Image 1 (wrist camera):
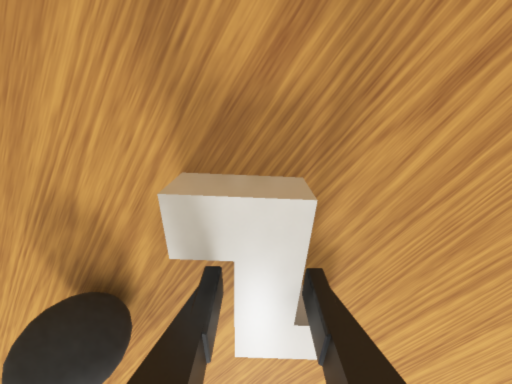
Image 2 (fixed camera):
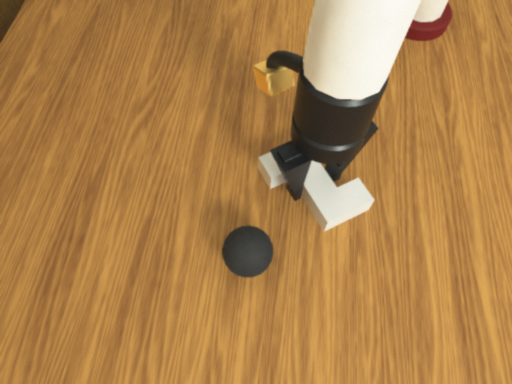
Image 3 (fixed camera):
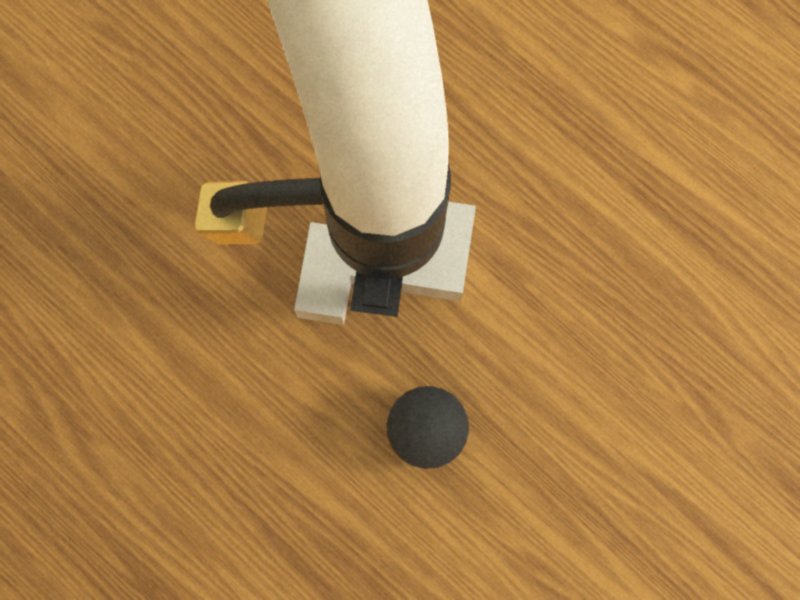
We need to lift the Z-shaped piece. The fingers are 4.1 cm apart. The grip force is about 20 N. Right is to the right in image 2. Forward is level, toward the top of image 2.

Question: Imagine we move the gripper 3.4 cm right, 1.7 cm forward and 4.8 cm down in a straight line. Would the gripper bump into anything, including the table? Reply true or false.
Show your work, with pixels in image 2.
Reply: Path of the gripper's tip: (312, 183) to (334, 190)
Height above the table: 1.5 cm to -3.3 cm
After 1.2 cm, a finger hits the Z-shaped piece at (307, 190).
Answer: true
